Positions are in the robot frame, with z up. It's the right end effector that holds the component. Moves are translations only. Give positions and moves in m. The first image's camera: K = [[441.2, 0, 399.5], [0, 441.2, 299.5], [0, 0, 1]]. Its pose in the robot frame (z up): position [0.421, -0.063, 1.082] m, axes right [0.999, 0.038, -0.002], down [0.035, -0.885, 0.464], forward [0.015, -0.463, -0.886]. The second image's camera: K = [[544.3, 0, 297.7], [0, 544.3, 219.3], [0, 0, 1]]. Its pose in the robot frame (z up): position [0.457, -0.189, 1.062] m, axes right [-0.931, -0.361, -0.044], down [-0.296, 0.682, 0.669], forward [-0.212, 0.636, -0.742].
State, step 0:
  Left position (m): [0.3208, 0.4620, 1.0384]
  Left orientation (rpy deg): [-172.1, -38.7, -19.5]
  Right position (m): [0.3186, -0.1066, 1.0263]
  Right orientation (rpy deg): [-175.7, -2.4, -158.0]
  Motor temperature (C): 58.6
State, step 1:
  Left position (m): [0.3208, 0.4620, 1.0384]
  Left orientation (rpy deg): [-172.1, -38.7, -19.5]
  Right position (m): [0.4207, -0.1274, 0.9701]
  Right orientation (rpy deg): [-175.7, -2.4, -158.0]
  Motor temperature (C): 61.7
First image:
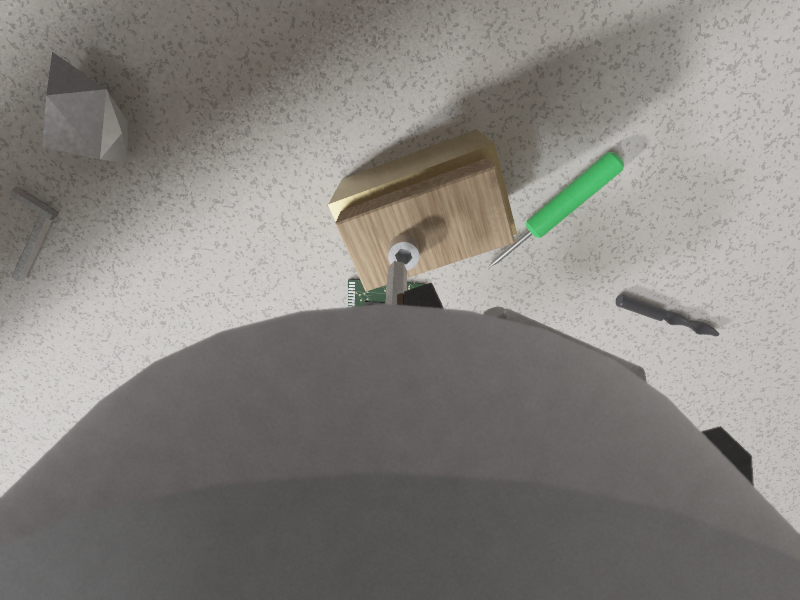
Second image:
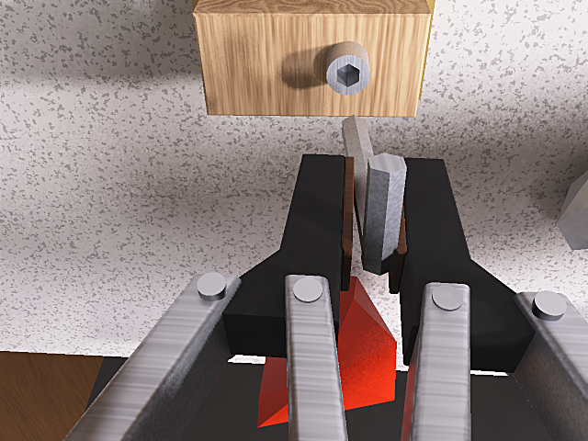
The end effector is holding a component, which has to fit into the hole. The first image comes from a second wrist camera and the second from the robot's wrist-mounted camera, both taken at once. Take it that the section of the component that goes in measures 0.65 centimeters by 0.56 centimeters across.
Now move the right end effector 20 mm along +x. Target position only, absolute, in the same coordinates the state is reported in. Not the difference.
[0.4407, -0.1274, 0.9701]

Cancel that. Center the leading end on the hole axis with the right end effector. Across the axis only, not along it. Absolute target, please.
[0.4231, -0.1307, 0.9701]
